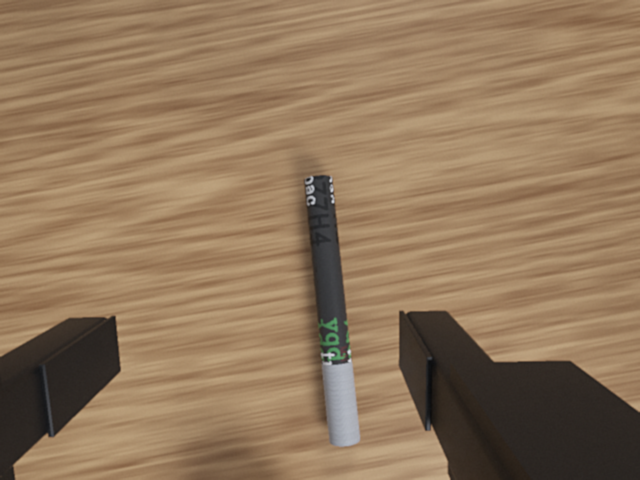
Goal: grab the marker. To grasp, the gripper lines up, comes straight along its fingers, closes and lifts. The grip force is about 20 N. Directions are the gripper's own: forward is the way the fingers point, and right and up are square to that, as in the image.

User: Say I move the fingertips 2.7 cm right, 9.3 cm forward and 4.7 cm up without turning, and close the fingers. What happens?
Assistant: The fingers miss it, and close on air.
